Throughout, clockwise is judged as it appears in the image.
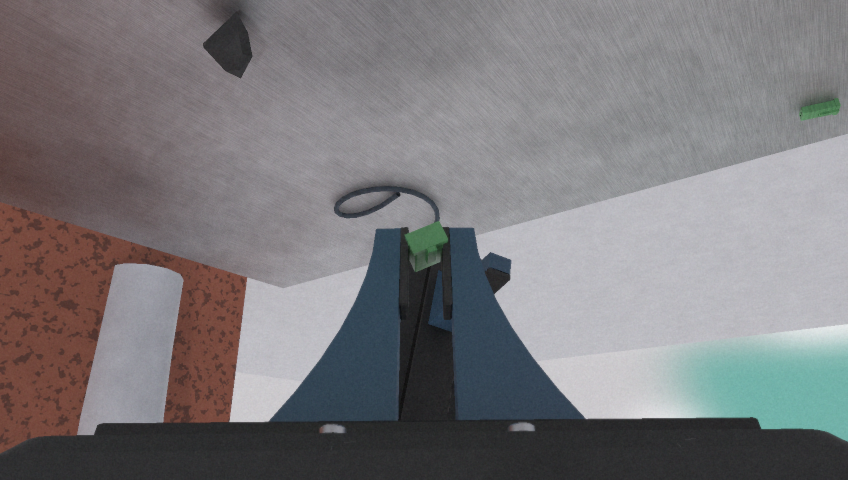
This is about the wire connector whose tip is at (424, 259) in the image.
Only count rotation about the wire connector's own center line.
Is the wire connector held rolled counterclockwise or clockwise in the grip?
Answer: Counterclockwise
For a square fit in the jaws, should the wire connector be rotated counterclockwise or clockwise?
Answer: Clockwise
